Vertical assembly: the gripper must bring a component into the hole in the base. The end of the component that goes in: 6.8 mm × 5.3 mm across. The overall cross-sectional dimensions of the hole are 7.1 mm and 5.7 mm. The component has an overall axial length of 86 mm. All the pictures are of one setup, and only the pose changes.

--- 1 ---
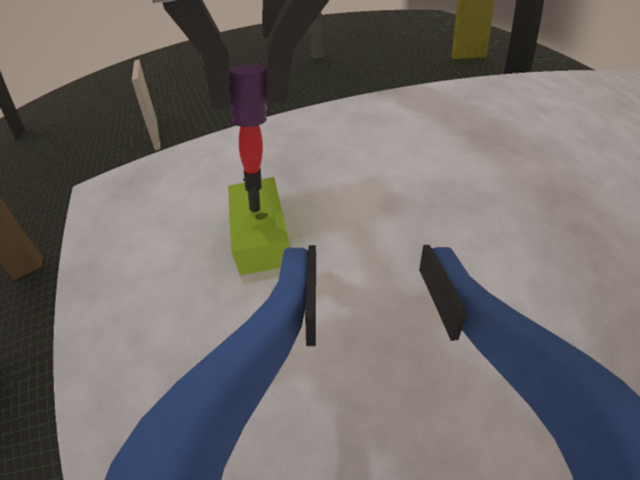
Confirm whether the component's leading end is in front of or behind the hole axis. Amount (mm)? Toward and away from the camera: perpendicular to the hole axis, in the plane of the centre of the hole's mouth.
Behind, 4.3 mm
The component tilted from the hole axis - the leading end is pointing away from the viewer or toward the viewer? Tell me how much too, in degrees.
Away, 7.0 deg
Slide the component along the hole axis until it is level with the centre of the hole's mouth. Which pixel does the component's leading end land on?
x=255, y=211
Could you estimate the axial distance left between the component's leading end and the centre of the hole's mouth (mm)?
2.8 mm

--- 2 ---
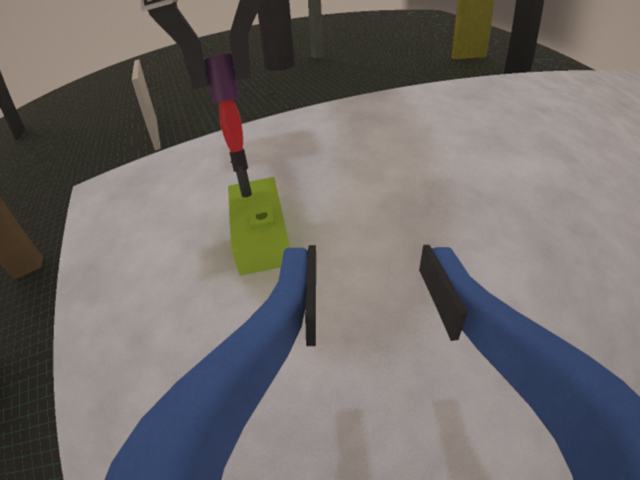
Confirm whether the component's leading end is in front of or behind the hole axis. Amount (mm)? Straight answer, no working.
Behind, 19.2 mm
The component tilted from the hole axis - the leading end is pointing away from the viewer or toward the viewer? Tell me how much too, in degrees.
Toward, 18.5 deg
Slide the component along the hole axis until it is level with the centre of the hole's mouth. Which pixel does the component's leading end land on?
x=247, y=197
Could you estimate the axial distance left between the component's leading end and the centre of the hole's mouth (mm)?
1.9 mm

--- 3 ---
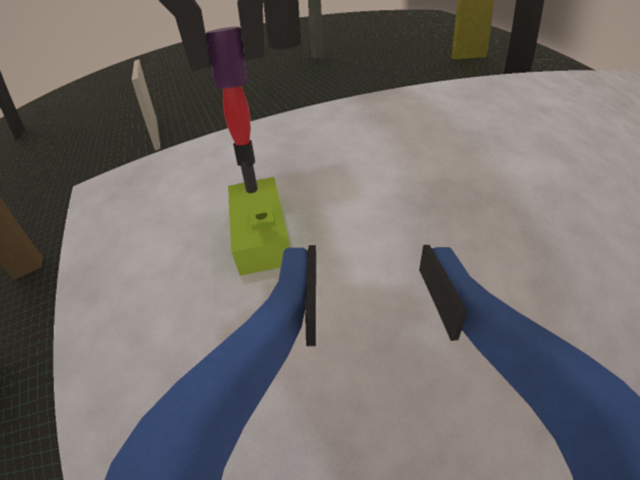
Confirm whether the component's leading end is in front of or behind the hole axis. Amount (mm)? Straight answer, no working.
In front, 0.6 mm
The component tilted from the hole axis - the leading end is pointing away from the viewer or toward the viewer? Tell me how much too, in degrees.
Toward, 3.0 deg
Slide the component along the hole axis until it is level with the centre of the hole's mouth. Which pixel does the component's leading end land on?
x=258, y=216
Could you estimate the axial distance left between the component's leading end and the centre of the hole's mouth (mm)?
19.8 mm

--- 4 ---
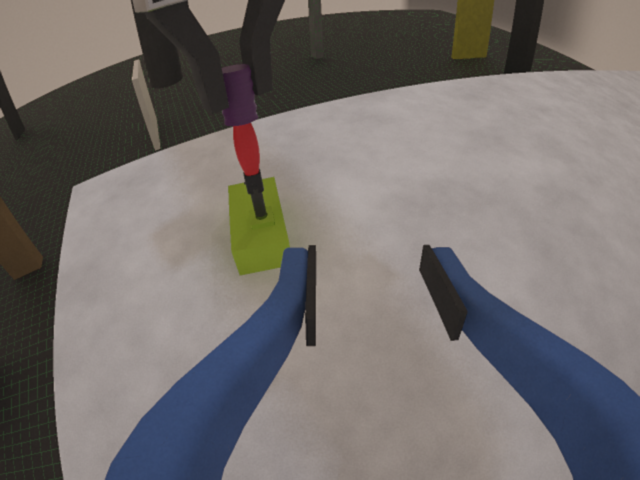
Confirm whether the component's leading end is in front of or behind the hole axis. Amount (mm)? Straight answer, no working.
0.0 mm
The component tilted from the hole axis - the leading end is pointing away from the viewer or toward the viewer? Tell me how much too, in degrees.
Toward, 0.2 deg
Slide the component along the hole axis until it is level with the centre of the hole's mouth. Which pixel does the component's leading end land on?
x=261, y=215
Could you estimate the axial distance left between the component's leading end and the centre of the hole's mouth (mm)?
1.6 mm

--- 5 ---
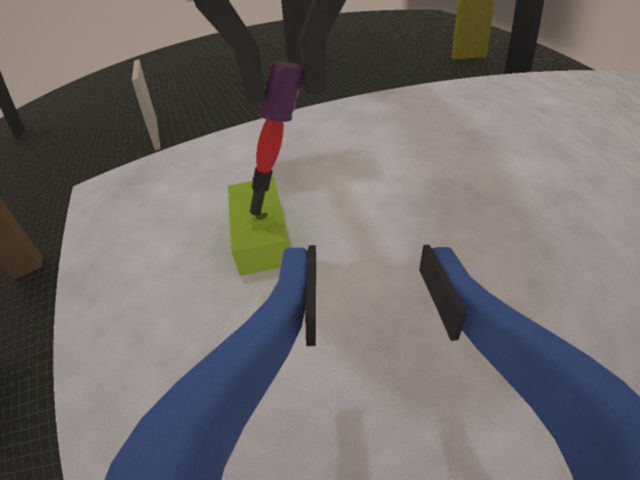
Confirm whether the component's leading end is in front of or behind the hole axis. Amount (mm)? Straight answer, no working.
In front, 0.3 mm
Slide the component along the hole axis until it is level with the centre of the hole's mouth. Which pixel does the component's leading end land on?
x=256, y=216
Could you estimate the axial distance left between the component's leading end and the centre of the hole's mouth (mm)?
3.7 mm

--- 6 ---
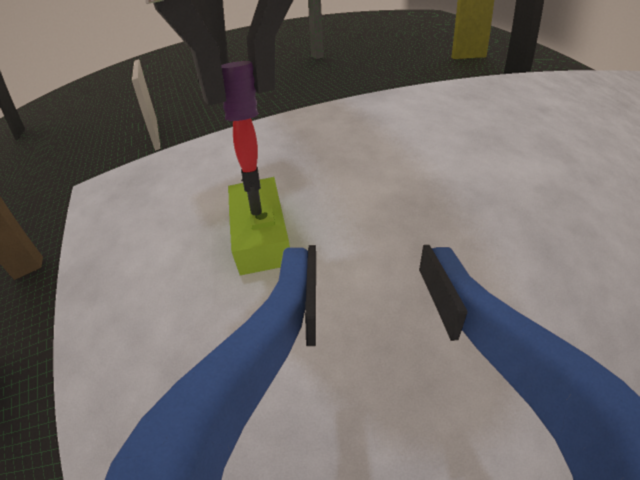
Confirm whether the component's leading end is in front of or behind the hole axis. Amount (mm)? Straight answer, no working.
Behind, 1.4 mm
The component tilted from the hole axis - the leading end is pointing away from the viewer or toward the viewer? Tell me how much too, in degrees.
Toward, 2.8 deg
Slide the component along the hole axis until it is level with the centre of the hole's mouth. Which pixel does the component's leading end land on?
x=257, y=214
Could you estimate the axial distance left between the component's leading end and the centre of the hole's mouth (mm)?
2.0 mm
